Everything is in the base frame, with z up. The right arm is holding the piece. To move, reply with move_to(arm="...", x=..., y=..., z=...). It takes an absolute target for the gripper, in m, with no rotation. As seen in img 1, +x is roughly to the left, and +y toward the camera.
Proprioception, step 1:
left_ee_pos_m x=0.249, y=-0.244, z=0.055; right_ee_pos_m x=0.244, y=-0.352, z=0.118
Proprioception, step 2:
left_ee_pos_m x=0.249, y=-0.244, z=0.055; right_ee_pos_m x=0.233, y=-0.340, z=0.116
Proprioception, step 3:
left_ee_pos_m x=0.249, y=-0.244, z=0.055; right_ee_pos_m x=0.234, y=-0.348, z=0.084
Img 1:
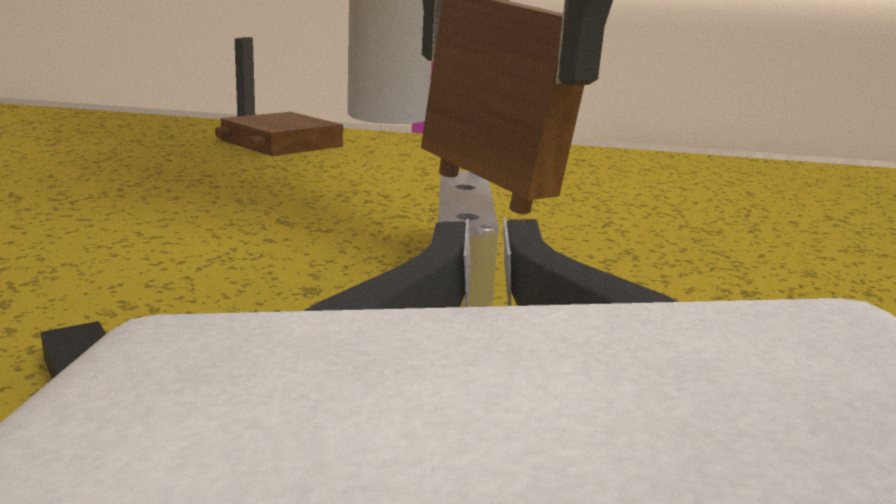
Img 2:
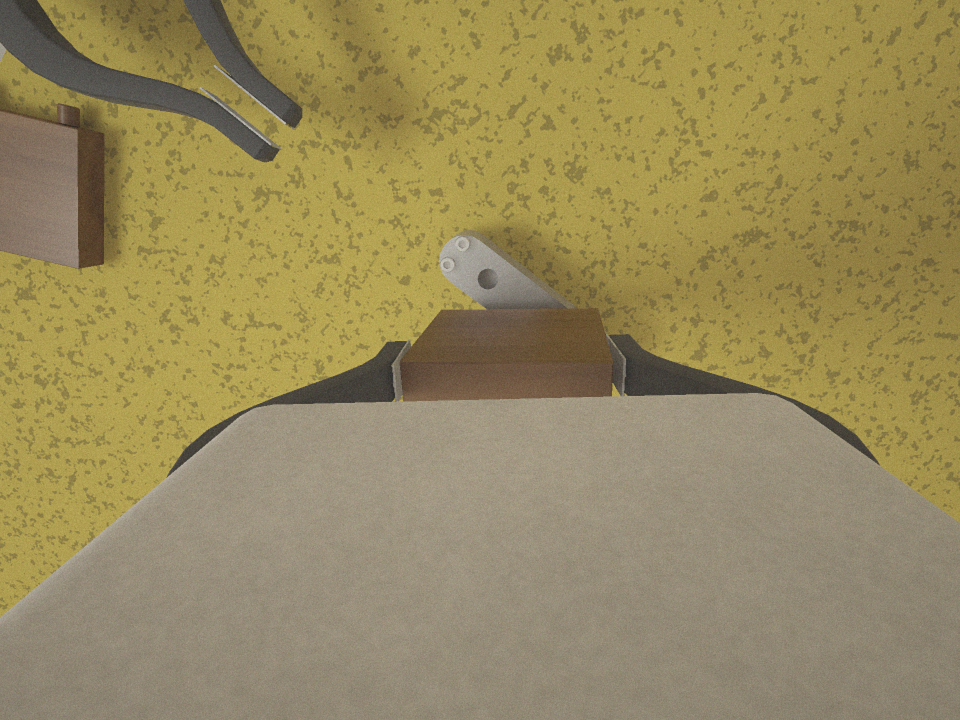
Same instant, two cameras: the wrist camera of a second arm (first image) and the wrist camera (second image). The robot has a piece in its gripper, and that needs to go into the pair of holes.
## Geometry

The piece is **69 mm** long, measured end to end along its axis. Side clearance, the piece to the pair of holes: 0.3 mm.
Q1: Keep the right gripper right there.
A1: move_to(arm="right", x=0.234, y=-0.348, z=0.084)
